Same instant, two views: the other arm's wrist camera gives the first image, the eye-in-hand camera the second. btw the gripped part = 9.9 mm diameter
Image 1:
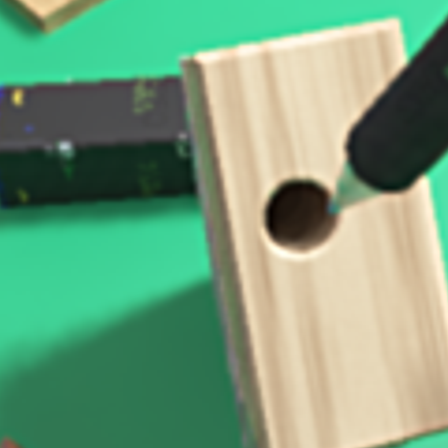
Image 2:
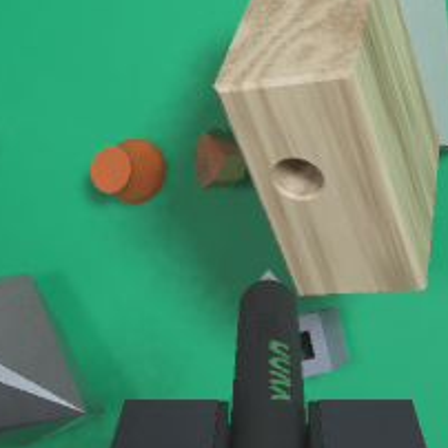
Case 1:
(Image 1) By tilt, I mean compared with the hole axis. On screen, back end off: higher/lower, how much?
Higher, 27°
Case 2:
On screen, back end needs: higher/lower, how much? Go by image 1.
Lower, 27°
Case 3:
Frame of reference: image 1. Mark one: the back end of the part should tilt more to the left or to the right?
left
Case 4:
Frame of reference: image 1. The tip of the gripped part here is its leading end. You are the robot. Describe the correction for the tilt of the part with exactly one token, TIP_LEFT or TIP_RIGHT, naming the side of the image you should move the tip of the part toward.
TIP_RIGHT
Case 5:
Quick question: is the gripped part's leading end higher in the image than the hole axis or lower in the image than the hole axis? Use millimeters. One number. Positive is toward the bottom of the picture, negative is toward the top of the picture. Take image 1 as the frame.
-3.8
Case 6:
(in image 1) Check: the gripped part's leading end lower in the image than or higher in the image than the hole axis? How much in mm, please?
Higher, 3.8 mm
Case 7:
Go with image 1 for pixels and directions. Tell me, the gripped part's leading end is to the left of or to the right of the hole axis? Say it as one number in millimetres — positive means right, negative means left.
+0.4
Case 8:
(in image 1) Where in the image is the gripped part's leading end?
(331, 210)
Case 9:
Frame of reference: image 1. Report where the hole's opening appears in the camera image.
(300, 217)
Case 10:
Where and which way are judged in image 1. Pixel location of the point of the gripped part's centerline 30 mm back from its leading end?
(434, 101)
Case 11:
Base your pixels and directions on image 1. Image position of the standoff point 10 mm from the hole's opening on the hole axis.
(308, 225)
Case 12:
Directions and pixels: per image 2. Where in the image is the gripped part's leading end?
(268, 273)
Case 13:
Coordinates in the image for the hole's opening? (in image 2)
(297, 179)
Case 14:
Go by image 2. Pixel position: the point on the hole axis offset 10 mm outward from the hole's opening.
(288, 213)
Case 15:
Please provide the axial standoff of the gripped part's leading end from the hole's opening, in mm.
29.3 mm
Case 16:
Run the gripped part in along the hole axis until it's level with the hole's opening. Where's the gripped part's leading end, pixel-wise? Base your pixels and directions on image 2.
(297, 165)
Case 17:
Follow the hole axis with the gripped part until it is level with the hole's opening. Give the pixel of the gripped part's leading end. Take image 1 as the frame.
(303, 190)
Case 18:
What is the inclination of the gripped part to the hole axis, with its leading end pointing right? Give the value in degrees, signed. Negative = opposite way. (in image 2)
-5
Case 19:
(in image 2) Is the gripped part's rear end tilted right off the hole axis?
Yes
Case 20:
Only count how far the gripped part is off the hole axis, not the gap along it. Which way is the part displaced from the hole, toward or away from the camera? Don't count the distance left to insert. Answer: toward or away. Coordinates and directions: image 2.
toward
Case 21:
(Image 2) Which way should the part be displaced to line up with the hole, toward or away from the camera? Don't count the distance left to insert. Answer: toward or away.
away
